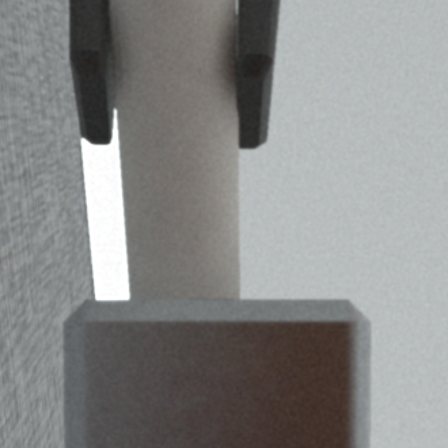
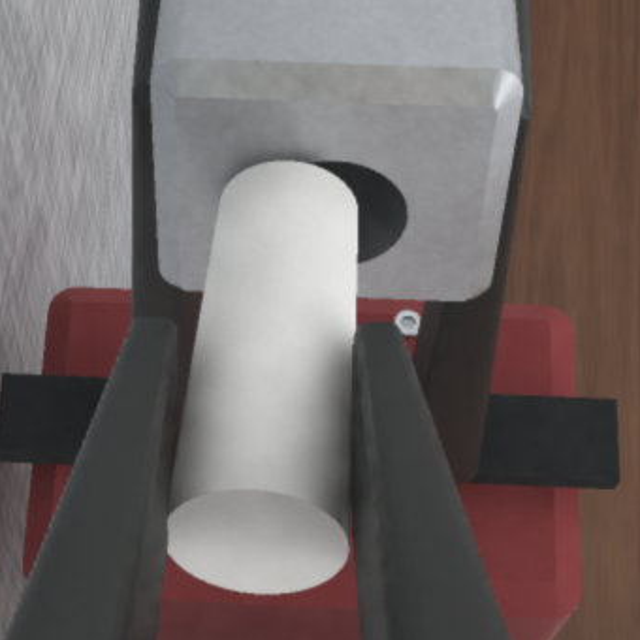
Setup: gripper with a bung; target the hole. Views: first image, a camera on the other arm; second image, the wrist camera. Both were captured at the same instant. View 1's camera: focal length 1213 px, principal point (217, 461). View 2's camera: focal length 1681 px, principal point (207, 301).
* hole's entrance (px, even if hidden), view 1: (219, 305)
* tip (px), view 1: (184, 302)
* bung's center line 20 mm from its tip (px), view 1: (177, 122)
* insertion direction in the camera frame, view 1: [0.00, 1.00, 0.07]
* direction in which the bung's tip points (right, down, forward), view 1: [0.04, 1.00, 0.07]
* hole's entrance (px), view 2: (332, 215)
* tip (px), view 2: (288, 211)
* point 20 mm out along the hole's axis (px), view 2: (328, 387)
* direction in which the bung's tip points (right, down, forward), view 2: [0.10, -0.75, 0.66]
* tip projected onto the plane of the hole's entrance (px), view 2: (288, 208)
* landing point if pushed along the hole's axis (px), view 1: (184, 306)

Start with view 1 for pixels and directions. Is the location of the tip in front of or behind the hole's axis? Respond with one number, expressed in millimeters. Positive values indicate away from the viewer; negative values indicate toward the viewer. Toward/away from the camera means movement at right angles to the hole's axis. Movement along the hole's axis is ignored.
0.8

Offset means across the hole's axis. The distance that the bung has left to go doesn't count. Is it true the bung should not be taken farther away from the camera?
Yes

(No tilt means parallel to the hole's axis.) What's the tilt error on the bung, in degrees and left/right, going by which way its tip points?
2° right

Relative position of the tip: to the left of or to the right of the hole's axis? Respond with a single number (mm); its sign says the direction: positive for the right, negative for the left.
-3.9

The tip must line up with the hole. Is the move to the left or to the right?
right

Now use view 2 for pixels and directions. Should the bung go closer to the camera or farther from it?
Farther

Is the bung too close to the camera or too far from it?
Too close
